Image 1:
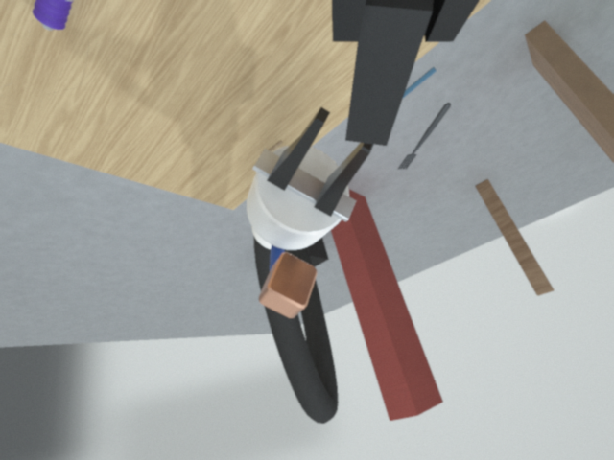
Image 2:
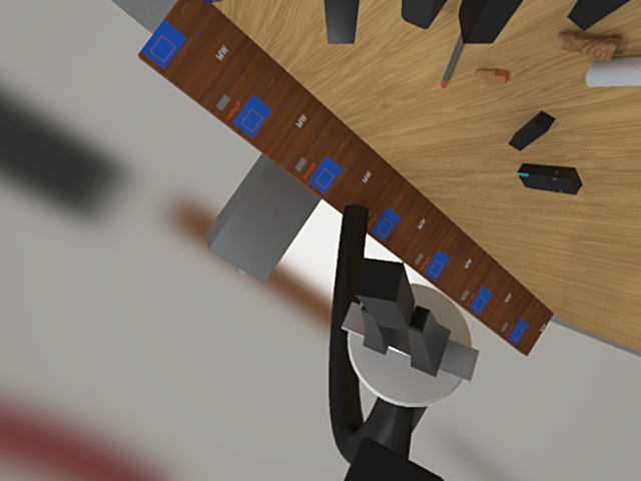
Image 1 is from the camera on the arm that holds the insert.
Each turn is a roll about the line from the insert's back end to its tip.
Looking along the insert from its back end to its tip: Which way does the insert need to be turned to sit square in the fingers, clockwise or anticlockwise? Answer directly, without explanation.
Anticlockwise
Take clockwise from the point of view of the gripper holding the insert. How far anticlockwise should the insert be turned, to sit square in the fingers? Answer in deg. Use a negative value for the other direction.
10
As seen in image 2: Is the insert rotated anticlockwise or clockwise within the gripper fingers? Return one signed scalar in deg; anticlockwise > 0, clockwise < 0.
10
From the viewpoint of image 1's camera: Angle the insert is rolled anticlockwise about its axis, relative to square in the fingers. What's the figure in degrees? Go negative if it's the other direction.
-10
